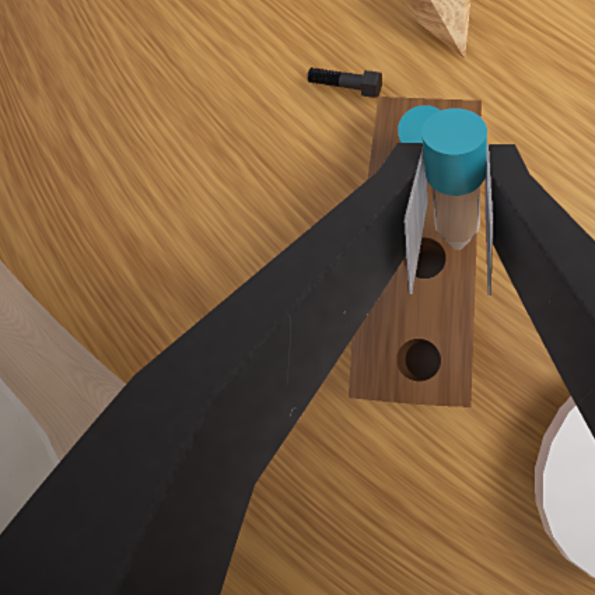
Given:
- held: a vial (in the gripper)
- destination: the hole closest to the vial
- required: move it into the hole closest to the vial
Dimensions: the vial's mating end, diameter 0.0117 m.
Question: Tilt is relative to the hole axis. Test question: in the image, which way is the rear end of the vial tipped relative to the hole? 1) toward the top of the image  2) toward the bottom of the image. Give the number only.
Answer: 1

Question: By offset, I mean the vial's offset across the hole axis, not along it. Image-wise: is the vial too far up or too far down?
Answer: Too far up

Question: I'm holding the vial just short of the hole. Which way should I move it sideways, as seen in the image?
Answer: Left.

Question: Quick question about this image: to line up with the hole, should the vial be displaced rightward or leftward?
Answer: It should be displaced leftward.

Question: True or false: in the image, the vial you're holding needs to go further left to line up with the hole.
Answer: True
